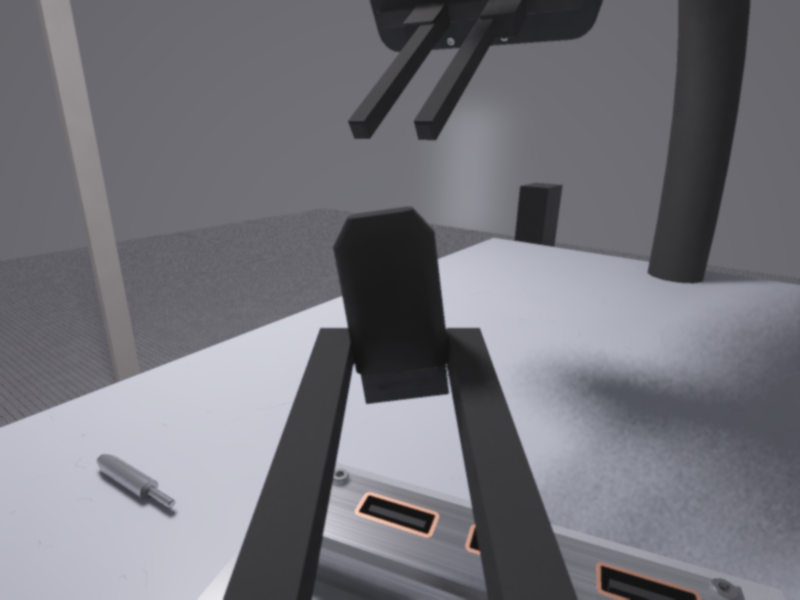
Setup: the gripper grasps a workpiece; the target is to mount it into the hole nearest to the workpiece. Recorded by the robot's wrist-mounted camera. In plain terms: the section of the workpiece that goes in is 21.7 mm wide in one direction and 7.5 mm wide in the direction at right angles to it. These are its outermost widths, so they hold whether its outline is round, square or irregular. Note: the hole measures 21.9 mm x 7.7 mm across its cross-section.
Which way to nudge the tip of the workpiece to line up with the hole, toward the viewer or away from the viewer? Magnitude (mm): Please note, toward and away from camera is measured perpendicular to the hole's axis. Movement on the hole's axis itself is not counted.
Away, 1.5 mm
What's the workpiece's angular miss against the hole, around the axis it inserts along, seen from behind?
20.8 degrees counterclockwise
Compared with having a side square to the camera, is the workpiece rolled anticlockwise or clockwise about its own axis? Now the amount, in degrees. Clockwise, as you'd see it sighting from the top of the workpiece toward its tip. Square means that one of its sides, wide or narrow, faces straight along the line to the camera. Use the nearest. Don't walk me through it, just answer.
Clockwise, 3.5°
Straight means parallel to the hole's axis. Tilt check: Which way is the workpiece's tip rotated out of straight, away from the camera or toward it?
The tip is rotated 1.9° toward the camera.
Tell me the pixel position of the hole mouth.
(396, 513)
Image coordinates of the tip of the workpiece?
(407, 392)
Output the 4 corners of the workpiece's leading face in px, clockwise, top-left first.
(367, 390), (447, 380), (449, 394), (365, 405)
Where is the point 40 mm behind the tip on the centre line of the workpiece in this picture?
(384, 243)
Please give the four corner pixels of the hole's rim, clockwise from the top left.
(368, 494), (436, 515), (428, 535), (357, 512)
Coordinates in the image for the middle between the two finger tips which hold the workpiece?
(400, 341)
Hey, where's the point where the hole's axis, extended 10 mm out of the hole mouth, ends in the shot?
(397, 486)
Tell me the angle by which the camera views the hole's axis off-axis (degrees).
45.1°
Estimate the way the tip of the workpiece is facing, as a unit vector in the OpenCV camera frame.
[0.14, 0.95, 0.29]
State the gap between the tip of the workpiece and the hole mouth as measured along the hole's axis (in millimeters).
41.9 mm
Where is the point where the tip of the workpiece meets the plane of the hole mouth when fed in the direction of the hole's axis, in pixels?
(403, 517)
